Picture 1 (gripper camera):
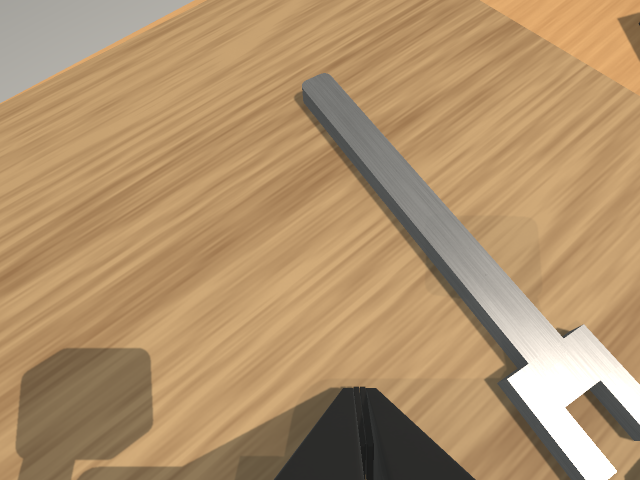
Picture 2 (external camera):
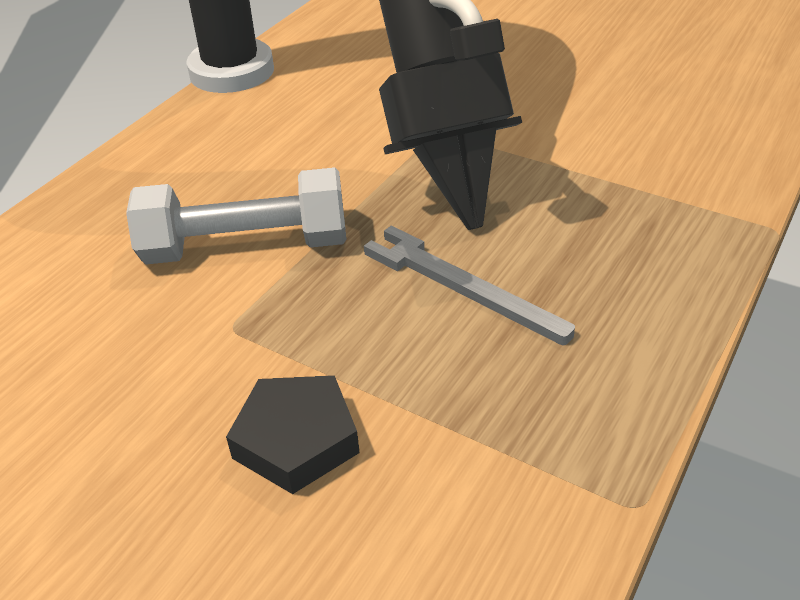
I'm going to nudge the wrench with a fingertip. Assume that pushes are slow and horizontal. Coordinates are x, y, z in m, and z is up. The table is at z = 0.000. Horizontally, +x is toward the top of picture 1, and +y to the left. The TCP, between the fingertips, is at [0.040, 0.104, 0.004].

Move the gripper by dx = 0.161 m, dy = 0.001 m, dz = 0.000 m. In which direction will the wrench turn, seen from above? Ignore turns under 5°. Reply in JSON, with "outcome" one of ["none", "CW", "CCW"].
{"outcome": "CW"}
